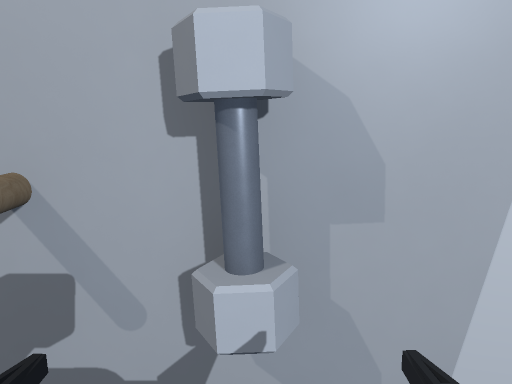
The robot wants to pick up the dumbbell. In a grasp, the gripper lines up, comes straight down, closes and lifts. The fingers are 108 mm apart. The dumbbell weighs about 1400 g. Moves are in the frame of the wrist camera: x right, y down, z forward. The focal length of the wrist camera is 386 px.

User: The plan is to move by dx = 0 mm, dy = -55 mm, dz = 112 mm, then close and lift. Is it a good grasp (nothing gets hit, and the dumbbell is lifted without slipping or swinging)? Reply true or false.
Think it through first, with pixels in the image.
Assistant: Open fingertips: (149, 186) and (330, 184)
Their height above the table: 25 mm
Way in: clear.
The fingers overlap it by 16 mm from their tips.
Width at the pads: 23 mm
Once gripped, the pads press on it head-on.
Weight: about 1400 g
Center of mass: (240, 186), 0 mm horizontally from the middle of where it's gripped
The pads can hold that.
Answer: true

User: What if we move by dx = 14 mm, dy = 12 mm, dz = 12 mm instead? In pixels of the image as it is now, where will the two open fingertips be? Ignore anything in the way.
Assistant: (108, 381) and (430, 378)

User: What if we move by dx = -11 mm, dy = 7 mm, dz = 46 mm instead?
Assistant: (80, 332) and (335, 329)

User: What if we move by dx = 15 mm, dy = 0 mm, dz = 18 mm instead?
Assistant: (118, 340) and (424, 337)

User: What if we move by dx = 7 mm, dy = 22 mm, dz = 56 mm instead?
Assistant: (131, 356) and (371, 354)
